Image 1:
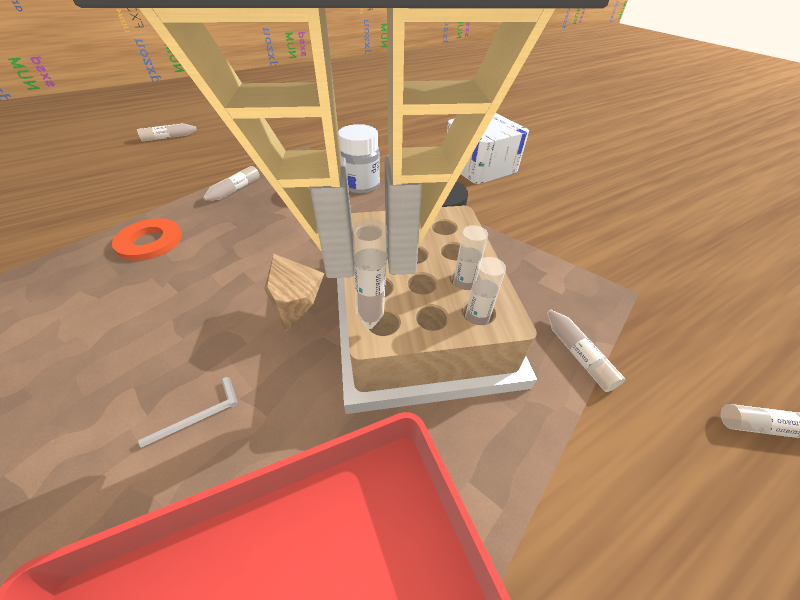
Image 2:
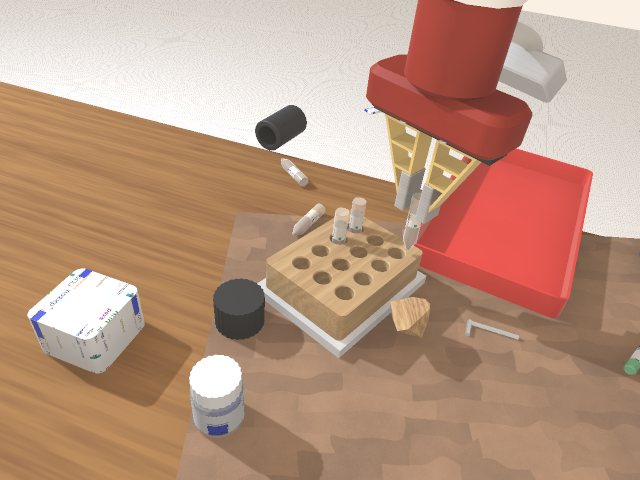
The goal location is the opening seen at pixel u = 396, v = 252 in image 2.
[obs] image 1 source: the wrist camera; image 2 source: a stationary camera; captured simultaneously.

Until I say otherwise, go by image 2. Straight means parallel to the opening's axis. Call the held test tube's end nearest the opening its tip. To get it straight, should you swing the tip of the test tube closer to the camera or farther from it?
farther
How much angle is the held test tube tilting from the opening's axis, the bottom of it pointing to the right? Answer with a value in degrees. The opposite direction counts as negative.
1
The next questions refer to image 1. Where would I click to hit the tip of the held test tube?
[369, 326]
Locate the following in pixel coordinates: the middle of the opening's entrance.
[383, 322]
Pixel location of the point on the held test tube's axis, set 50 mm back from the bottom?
[370, 236]
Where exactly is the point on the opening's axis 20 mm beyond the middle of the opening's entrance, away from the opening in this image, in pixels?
[382, 291]
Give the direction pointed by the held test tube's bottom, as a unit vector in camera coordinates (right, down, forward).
[-0.07, 0.66, 0.75]
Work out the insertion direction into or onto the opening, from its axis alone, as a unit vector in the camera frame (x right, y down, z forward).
[-0.03, 0.68, 0.73]
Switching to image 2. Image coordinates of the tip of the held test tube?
[407, 249]
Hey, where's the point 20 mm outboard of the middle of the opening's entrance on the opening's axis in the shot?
[401, 234]
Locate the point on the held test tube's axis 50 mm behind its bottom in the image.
[419, 199]
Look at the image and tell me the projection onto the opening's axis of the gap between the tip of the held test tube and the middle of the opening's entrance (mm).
4.5 mm
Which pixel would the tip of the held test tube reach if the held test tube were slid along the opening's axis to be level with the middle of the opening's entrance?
[406, 253]
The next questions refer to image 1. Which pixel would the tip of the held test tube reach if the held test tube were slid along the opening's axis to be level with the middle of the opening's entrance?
[370, 332]
